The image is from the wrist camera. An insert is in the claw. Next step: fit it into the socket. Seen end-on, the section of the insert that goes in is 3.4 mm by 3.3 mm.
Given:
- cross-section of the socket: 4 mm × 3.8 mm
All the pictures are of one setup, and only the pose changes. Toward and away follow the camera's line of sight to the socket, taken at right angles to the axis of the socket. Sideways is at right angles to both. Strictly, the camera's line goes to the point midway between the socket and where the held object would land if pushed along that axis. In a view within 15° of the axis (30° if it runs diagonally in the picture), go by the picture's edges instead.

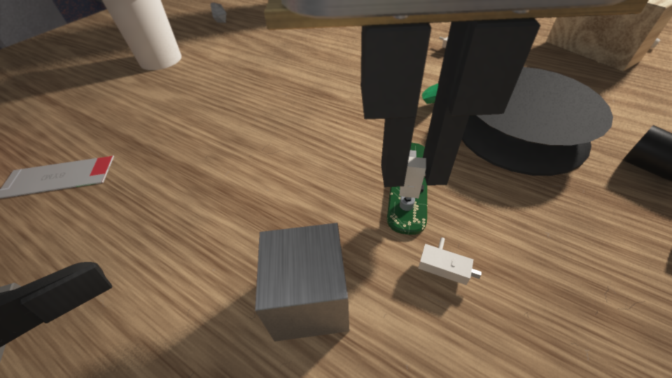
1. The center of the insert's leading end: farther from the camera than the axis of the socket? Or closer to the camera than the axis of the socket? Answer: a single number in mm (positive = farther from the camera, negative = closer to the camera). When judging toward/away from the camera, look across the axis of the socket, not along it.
0
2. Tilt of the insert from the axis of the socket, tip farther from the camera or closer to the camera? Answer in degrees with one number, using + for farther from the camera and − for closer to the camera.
-0.1
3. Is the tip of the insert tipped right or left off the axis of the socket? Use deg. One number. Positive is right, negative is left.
-0.2
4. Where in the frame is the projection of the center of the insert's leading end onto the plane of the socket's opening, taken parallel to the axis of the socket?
x=407, y=198

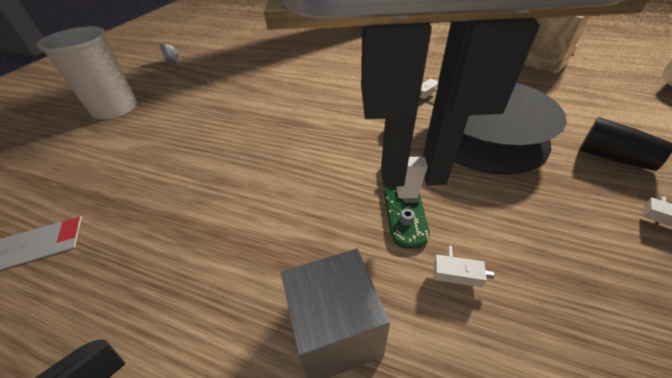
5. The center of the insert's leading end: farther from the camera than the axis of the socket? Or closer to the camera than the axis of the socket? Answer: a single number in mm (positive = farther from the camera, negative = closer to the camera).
1
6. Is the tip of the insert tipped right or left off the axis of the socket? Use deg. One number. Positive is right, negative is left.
-4.7
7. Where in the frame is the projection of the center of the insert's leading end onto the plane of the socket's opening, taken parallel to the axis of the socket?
x=403, y=211

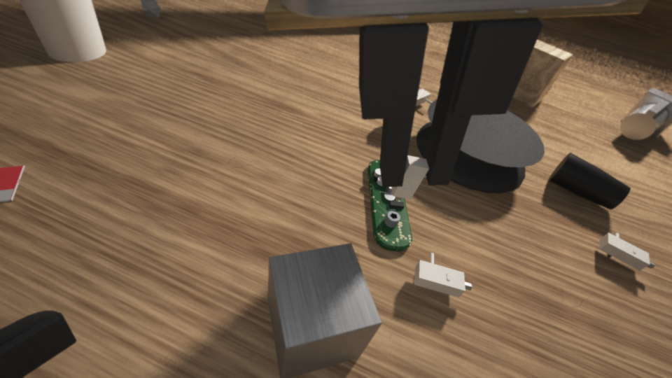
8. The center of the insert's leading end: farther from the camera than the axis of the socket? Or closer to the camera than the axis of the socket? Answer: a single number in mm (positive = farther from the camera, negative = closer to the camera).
3
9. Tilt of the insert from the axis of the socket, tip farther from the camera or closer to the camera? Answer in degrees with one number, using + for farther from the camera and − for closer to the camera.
-2.0
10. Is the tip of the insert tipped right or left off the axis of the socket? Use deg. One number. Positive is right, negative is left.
-3.7
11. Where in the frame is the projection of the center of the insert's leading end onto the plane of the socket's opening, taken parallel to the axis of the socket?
x=392, y=211

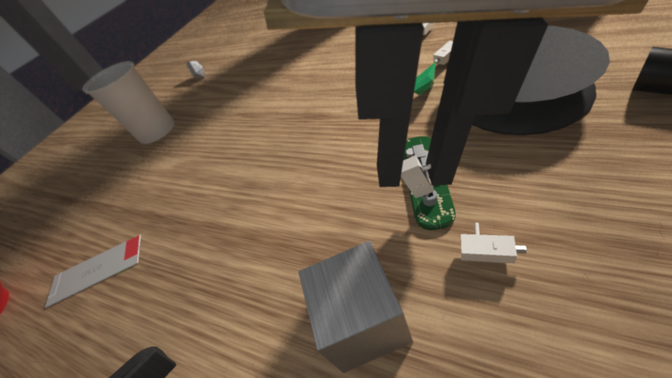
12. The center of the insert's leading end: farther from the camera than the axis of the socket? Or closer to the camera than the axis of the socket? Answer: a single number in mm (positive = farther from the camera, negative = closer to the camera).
-1
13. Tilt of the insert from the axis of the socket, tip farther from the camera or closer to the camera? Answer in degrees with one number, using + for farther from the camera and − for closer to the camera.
1.9
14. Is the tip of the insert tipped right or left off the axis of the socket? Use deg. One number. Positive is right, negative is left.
15.9
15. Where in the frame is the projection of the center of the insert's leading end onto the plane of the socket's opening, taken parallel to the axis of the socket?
x=426, y=195

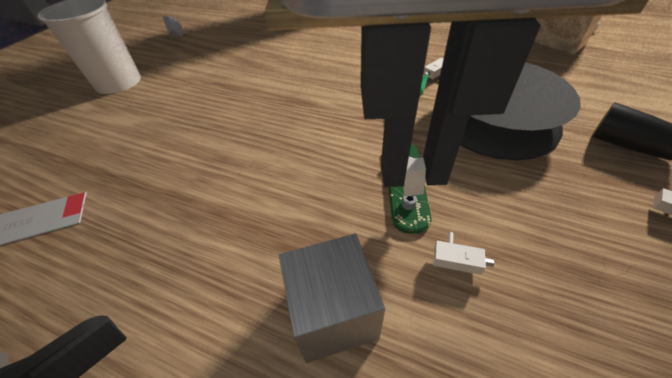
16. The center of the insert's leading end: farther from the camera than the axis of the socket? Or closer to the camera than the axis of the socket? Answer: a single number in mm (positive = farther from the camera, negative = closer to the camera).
1
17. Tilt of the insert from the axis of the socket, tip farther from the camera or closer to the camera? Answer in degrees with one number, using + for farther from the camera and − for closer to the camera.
8.6
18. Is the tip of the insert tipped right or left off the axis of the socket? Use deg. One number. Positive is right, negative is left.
5.2
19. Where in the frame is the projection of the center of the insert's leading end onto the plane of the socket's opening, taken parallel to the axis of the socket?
x=412, y=197
